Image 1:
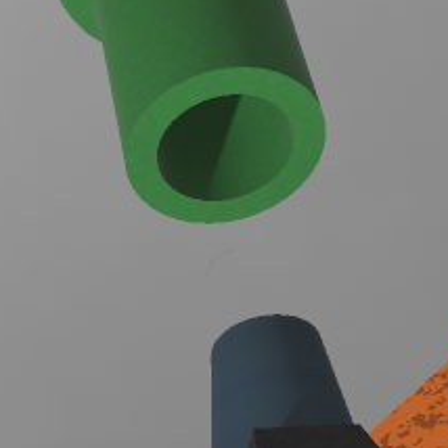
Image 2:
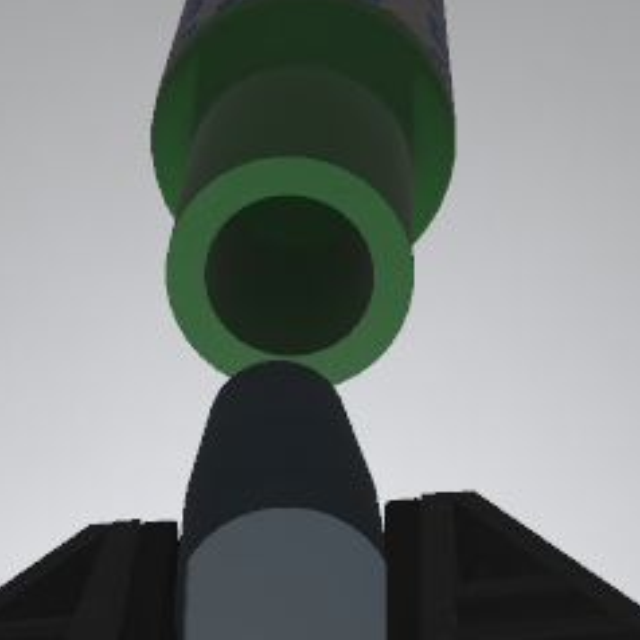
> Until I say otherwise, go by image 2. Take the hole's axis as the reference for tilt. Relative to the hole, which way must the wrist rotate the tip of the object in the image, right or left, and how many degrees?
Right, 4 degrees
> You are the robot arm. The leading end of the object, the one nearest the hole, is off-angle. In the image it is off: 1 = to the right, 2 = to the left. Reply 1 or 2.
2
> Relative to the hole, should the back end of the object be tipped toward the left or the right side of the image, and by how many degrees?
Toward the left side, 4 degrees
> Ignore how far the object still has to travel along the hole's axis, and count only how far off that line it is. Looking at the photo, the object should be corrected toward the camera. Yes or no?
Yes
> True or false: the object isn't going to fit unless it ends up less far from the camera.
True
